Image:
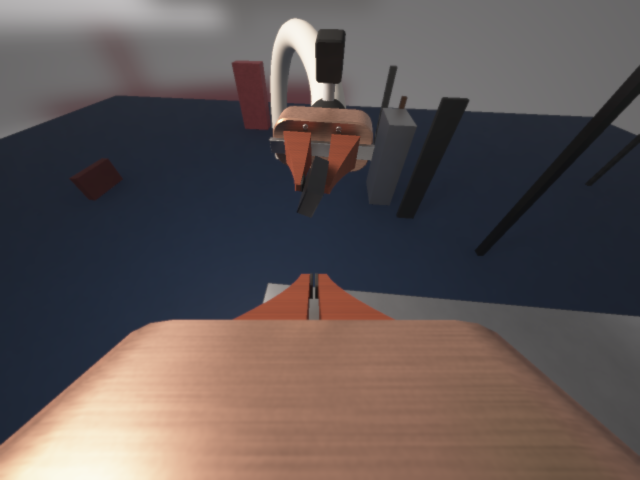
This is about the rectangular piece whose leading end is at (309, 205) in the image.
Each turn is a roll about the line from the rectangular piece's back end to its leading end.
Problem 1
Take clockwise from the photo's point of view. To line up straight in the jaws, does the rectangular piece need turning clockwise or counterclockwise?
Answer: counterclockwise
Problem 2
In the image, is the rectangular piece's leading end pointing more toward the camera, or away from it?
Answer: toward
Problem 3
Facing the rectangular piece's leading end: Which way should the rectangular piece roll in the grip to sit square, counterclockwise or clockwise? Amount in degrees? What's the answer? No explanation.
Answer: counterclockwise, 20.0°
